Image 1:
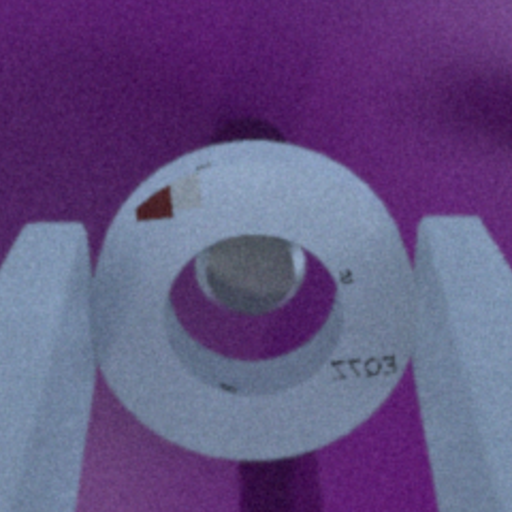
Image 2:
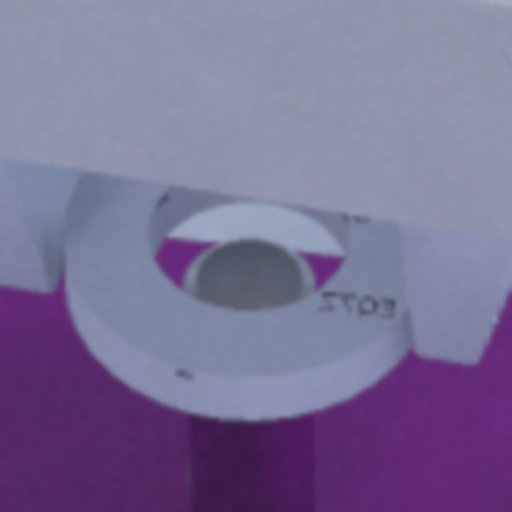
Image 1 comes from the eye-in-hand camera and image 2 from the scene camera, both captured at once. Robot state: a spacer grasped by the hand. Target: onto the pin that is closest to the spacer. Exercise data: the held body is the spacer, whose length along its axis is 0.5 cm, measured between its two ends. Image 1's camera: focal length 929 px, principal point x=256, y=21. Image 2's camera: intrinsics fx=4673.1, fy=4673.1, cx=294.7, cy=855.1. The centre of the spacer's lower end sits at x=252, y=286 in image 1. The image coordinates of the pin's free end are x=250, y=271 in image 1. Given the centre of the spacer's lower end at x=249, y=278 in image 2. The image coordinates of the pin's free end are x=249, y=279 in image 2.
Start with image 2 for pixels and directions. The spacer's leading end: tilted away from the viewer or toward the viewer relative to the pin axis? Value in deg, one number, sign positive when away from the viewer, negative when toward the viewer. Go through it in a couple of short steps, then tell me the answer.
Leading end at x=249, y=278
10 mm back along its center line: x=249, y=191
If it were straight, that would be at x=248, y=191
The difference has a component of 0.5 px toward the viewer
At about 9.92 px/mm, that's 0.5 / 9.92 = 0.1 mm
Its rear end leans asin(0.1 / 10) = 1° that way, so its leading end points away from the viewer
Answer: +1
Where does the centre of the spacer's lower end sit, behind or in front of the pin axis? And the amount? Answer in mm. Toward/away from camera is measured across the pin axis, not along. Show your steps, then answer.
Image 2: leading end at x=249, y=278, pin at x=249, y=279
Image 1: leading end at x=252, y=286, pin at x=250, y=271
Let g be the gap along the axis, d the offset away from image 2's camera, and s the offset to the right in image 2
s ≈ 0.0 mm
In image 2 it looks 0.1 mm out along the axis: 0.66 g + 0.76 d = 0.1
In image 1 it looks 1.3 mm out along the axis: 0.47 g - 0.86 d - 0.2 s = 1.3
Solving: g = 1.2 mm, d = -0.9 mm
Answer: 0.9 mm in front
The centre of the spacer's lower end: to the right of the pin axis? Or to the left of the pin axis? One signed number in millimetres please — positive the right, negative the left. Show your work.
Leading end at x=249, y=278, pin at x=249, y=279
Gap along the axis ≈ 1.2 mm
Pushed straight on, it lands at x=249, y=288
Its miss has a component of 0.3 px to the right
Scale that way ≈ 12.87 px/mm
Offset = 0.3 / 12.87 = 0.0 mm
Answer: 0.0
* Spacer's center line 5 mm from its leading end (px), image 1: x=254, y=315
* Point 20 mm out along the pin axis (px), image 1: x=252, y=405
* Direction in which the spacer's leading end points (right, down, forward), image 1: [-0.02, -0.22, 0.97]
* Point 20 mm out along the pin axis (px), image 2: x=247, y=101
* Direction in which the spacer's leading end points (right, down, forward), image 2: [-0.01, 0.55, 0.83]
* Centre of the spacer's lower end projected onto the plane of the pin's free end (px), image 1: x=252, y=279
